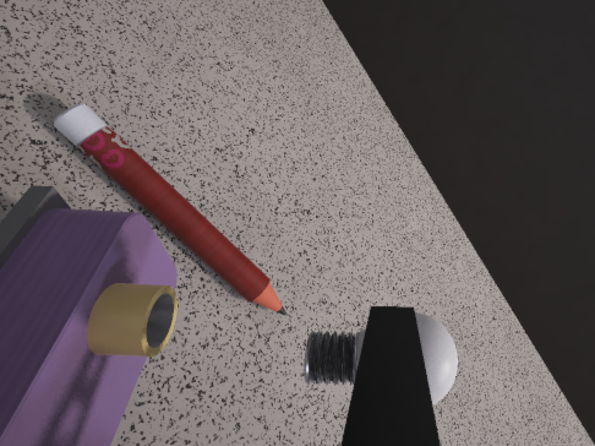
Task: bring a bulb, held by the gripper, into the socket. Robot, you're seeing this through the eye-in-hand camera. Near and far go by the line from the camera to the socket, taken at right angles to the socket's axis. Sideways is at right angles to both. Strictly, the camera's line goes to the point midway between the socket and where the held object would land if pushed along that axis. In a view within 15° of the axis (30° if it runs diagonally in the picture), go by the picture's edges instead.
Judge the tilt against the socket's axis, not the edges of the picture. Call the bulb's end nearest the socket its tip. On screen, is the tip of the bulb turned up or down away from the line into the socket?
down

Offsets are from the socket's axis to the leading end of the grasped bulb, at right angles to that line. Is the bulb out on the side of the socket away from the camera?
No

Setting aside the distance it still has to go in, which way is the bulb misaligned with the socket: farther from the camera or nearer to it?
Nearer

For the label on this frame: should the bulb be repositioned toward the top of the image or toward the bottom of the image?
Top

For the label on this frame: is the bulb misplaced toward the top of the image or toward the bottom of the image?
Bottom

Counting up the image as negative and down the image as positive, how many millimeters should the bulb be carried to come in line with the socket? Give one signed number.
-6.9 mm

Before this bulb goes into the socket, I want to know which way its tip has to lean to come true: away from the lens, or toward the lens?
Toward the lens

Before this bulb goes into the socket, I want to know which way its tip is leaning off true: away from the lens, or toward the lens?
Away from the lens

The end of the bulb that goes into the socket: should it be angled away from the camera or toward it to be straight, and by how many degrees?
Toward the camera, 3°
